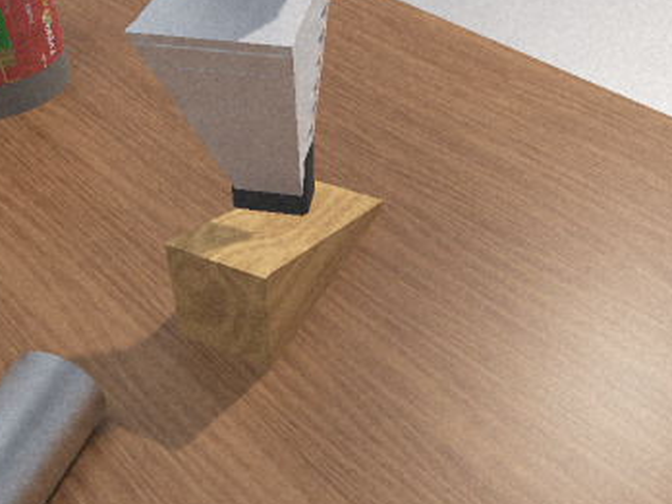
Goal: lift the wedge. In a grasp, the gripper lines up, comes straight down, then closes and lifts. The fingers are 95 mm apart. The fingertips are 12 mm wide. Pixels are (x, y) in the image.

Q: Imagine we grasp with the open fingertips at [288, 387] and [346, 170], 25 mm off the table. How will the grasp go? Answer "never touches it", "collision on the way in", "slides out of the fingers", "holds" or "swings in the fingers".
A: slides out of the fingers
